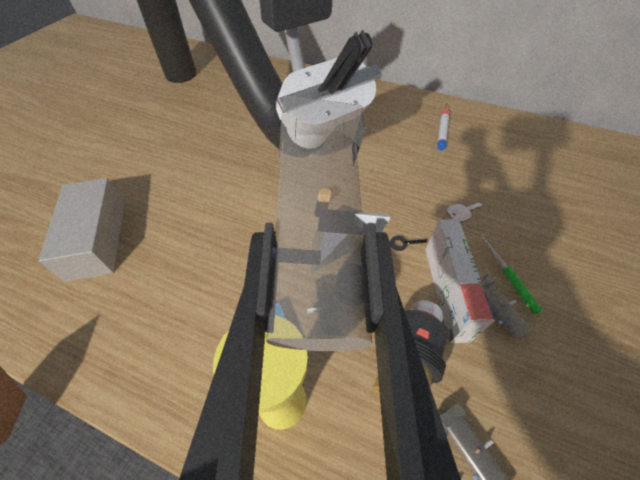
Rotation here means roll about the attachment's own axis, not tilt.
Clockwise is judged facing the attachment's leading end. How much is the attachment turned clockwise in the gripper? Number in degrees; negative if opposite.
-8
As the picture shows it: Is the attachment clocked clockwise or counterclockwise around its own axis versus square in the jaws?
clockwise
